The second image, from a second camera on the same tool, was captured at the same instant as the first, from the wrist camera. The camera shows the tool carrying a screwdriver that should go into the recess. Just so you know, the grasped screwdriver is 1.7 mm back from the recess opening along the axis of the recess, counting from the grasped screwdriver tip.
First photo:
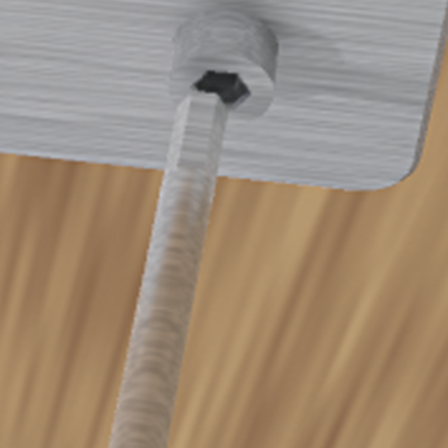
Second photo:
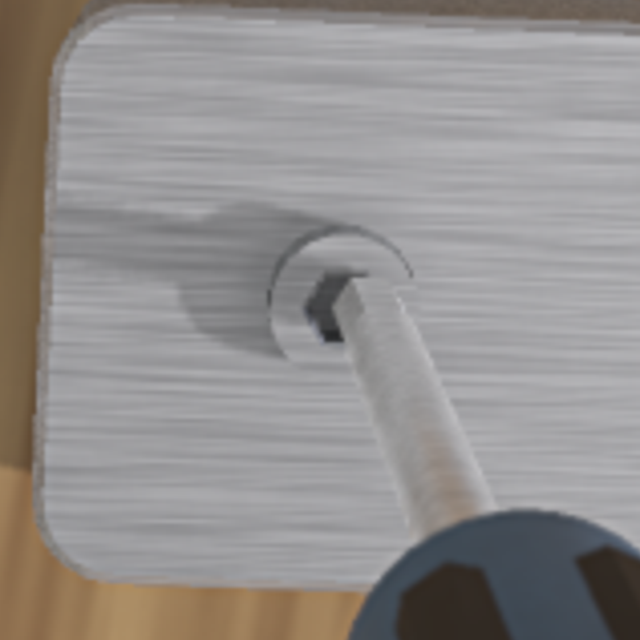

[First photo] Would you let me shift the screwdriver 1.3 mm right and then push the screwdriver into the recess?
Not yet. Tilt the screwdriver's rear end 3 deg right and 4 deg to the far side, pivoting on its tip. Then make that move, and slide it straight in.
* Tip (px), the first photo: x=203, y=106
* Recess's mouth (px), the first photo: x=220, y=90
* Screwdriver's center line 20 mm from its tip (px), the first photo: x=171, y=273
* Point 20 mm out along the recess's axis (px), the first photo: x=200, y=269
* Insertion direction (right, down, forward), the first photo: [0.16, -0.77, 0.62]
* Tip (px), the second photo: x=367, y=307
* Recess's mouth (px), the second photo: x=344, y=309
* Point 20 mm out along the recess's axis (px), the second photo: x=357, y=359
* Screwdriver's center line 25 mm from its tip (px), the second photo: x=408, y=407
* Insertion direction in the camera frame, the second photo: [-0.03, 0.02, 1.00]
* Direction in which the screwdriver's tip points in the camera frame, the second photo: [-0.08, -0.06, 1.00]
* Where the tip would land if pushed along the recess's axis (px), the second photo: x=366, y=303
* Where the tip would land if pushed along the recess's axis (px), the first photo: x=205, y=92
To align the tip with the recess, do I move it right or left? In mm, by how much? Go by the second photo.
Left, 1.3 mm
